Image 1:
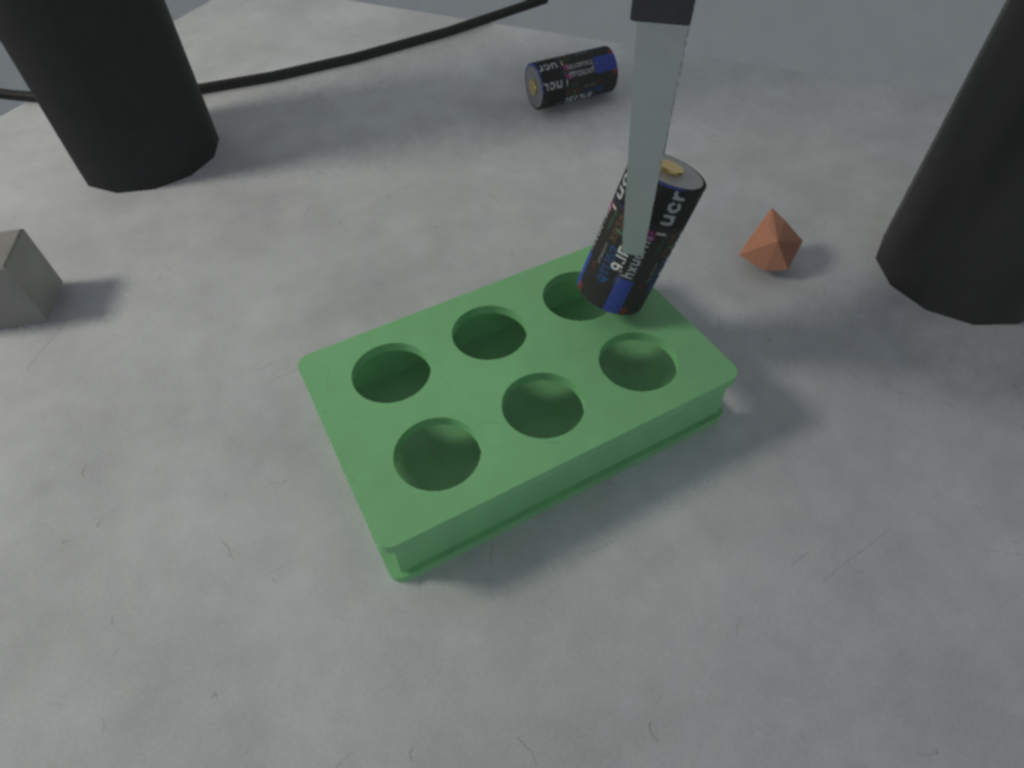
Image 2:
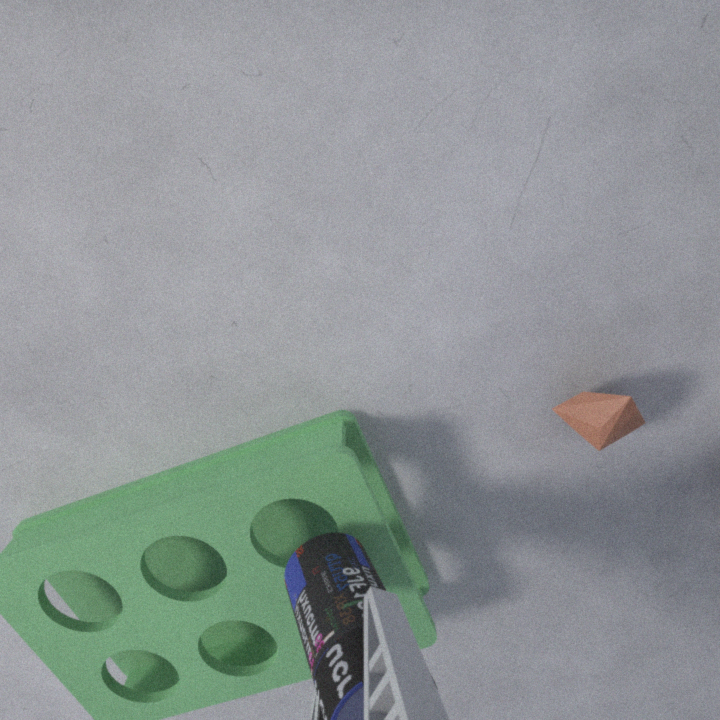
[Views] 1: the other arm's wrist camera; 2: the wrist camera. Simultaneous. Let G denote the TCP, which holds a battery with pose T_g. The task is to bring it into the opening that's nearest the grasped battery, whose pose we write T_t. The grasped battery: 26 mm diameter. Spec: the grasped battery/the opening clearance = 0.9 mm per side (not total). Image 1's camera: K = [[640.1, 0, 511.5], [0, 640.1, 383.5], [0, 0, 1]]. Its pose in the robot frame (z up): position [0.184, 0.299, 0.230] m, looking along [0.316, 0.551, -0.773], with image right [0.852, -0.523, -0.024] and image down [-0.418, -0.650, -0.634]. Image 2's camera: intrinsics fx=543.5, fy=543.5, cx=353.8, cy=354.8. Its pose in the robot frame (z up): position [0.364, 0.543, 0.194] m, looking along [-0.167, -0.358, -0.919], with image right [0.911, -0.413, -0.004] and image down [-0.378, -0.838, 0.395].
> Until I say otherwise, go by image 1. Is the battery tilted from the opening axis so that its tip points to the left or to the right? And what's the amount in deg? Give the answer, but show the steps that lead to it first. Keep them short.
Tip at [609, 293]
50 mm back along its center line: [669, 169]
If it were straight, that would be at [624, 173]
The difference has a component of 45.4 px to the right
At about 3.21 px/mm, that's 45.4 / 3.21 = 14.1 mm
Its back end leans asin(14.1 / 50) = 16° that way, so its tip points to the left
Final answer: Left, 16°
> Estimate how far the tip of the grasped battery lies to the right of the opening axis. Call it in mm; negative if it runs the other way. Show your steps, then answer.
Tip at [609, 293], opening at [578, 295]
Gap along the axis ≈ 6.3 mm
Pushed straight in, it lands at [608, 305]
Its miss has a component of 30.6 px to the right
Scale that way ≈ 2.63 px/mm
Offset = 30.6 / 2.63 = 11.6 mm
Final answer: +11.6
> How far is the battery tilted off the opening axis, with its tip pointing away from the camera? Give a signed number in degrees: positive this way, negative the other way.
-10
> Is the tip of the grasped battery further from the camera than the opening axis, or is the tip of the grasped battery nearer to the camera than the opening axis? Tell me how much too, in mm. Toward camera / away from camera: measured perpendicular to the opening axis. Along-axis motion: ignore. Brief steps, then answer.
Image 1: tip at [609, 293], opening at [578, 295]
Image 2: tip at [326, 568], opening at [294, 534]
Let g be the gap along the axis, d the offset away from image 1's camera, and s the offset to the right in image 1
s ≈ 11.6 mm
In image 1 it looks 1.5 mm out along the axis: 0.74 g + 0.68 d - 0.02 s = 1.5
In image 2 it looks 8.4 mm out along the axis: 0.67 g - 0.74 d + 0.08 s = 8.4
Solving: g = 6.3 mm, d = -4.4 mm
Final answer: Nearer, 4.4 mm
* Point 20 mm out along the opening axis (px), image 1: [581, 254]
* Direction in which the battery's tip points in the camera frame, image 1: [-0.28, 0.70, 0.66]
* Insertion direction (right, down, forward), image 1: [0.02, 0.63, 0.77]
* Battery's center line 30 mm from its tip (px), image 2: [357, 645]
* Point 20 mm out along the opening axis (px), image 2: [286, 585]
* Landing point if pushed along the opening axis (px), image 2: [327, 553]
